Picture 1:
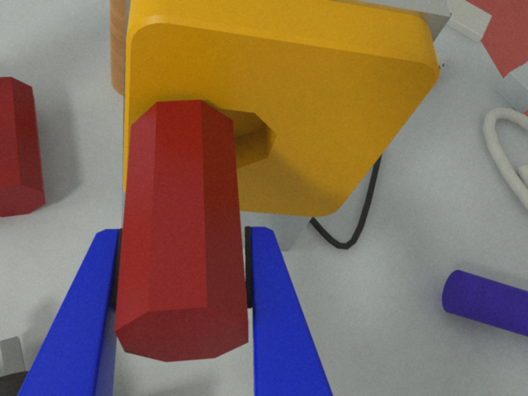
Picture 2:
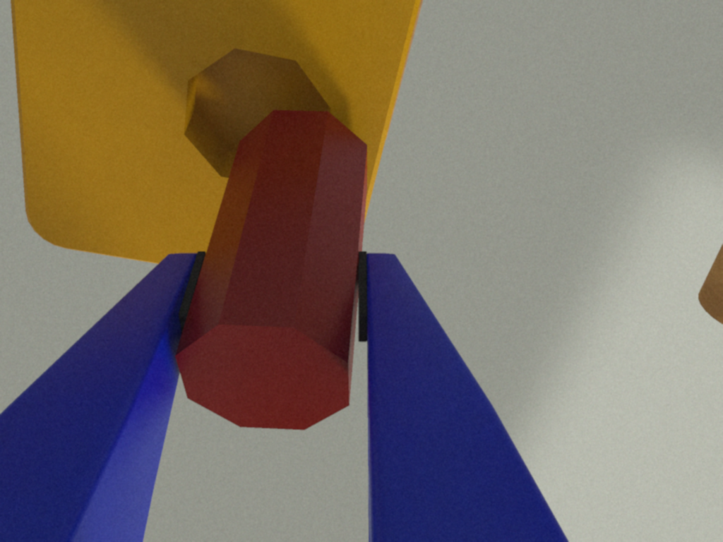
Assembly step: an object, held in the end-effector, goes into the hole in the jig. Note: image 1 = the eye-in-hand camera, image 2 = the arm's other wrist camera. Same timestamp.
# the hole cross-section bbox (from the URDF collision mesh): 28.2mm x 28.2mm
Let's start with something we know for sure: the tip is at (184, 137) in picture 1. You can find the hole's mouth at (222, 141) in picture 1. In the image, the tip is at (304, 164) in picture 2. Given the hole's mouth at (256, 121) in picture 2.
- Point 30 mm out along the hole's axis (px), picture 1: (221, 241)
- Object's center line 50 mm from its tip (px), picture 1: (184, 316)
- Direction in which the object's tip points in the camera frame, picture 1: [-0.09, -0.80, 0.60]
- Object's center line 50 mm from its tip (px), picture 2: (268, 358)
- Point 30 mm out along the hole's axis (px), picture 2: (236, 198)
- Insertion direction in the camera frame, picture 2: [0.00, -0.60, 0.80]
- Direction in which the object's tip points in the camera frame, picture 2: [0.06, -0.70, 0.71]
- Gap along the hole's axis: 3.9 mm
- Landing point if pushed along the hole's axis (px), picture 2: (305, 155)
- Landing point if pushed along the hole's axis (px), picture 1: (184, 125)

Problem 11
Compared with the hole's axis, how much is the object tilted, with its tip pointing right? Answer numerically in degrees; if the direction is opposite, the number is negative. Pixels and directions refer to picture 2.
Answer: 1

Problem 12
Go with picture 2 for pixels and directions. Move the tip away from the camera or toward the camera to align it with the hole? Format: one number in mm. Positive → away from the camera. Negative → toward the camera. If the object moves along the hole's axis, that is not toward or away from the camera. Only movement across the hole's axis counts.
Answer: -5.2

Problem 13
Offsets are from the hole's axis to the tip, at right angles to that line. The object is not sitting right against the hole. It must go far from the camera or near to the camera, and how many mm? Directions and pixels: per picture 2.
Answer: Near to the camera, by 5.2 mm.

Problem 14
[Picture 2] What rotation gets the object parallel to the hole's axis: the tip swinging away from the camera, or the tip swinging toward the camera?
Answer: Away

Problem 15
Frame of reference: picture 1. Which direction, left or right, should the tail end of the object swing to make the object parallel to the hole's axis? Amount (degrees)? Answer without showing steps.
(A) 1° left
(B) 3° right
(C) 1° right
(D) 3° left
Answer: D

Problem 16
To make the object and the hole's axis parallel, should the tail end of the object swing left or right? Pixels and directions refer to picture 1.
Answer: Left
